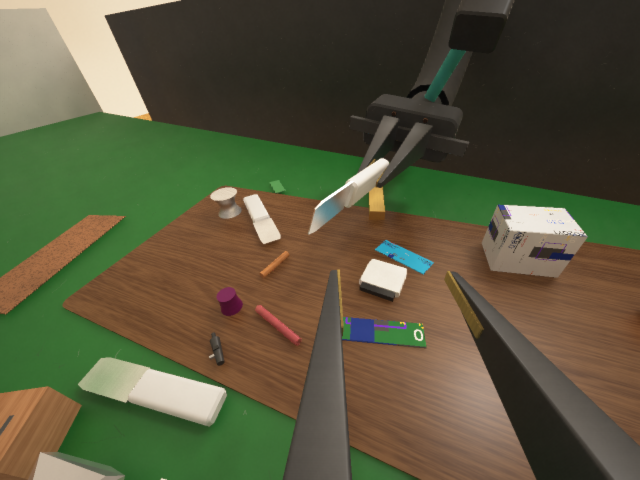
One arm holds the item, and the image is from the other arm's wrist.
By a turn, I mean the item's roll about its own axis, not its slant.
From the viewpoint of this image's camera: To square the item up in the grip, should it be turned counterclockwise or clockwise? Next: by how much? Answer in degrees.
9° counterclockwise
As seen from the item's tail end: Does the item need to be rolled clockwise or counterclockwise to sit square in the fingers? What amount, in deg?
9° clockwise
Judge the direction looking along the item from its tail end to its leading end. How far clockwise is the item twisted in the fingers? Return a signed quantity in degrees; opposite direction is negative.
-9
